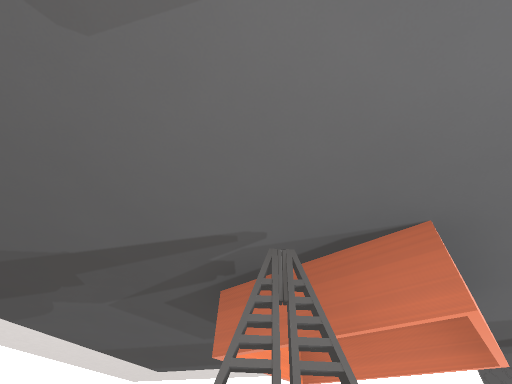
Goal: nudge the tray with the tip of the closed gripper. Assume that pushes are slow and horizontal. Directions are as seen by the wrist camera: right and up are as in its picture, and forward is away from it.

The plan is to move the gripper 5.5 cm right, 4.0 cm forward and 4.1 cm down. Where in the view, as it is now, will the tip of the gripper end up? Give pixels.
(364, 304)

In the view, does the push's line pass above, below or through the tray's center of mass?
Above it

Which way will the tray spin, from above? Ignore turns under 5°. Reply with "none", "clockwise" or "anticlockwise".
clockwise

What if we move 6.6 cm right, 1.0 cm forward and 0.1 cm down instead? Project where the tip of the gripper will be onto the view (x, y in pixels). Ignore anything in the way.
(412, 250)
